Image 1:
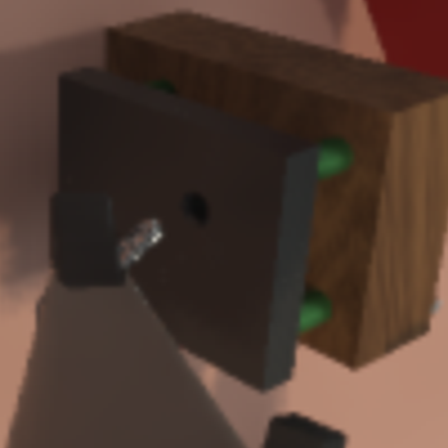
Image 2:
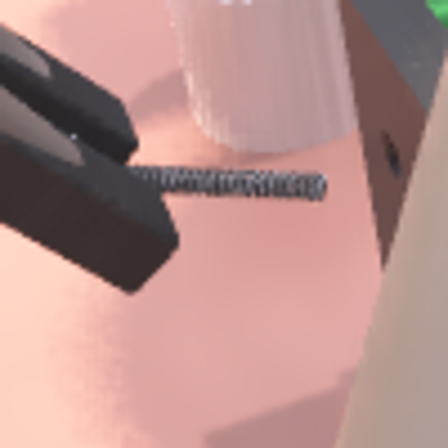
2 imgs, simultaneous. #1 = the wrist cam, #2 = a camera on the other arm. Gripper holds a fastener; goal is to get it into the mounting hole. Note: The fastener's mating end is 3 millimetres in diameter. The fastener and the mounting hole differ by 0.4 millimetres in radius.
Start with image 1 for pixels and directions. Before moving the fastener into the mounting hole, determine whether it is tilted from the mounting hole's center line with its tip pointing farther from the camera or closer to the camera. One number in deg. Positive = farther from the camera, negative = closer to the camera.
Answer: +21

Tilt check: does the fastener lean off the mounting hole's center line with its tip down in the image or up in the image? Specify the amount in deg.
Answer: 13 deg up

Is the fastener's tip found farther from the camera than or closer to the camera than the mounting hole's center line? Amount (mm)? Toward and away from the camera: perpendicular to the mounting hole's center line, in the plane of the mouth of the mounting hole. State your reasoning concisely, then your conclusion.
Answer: Image 1: tip at [151, 228], mounting hole at [195, 209]
Image 2: tip at [322, 187], mounting hole at [392, 156]
Let g be the gap along the axis, d the offset away from image 1's camera, and s the offset downward in image 1
s ≈ 0.4 mm
In image 1 it looks 6.3 mm out along the axis: 0.75 g + 0.67 d = 6.3
In image 2 it looks 0.9 mm across the axis (down is positive): 1.0 d + 0.09 s = 0.9
Solving: g = 7.6 mm, d = 0.9 mm
So: 0.9 mm farther
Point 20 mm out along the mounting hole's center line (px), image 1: [83, 250]
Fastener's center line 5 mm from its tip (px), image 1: [136, 243]
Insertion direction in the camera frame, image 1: [0.80, -0.31, 0.52]
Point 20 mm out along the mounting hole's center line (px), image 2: [198, 218]
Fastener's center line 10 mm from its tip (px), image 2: [226, 183]
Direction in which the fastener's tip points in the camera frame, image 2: [0.89, 0.08, 0.45]
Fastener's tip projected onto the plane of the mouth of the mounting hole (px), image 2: [395, 164]
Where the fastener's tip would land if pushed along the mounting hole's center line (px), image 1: [192, 213]

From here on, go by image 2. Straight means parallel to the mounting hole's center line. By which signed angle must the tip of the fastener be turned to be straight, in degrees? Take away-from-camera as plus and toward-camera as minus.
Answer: -16°

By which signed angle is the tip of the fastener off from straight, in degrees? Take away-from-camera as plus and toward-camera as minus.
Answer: +16°
